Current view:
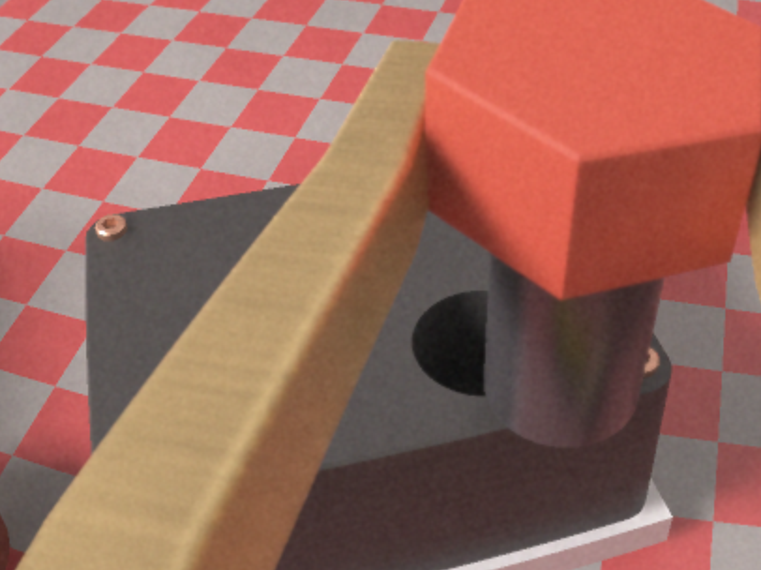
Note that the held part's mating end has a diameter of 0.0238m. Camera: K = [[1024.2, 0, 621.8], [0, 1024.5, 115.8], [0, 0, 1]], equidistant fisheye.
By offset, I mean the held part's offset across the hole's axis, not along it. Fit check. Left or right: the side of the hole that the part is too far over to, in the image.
Right

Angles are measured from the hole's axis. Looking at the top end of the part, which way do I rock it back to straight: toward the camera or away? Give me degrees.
Away from the camera, 2°

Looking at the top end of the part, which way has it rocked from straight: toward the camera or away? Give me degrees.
Toward the camera, 2°

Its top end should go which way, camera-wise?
Away from the camera.

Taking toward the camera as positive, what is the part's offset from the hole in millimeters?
12 mm

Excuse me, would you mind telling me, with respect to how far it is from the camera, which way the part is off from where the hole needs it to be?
Too near the camera
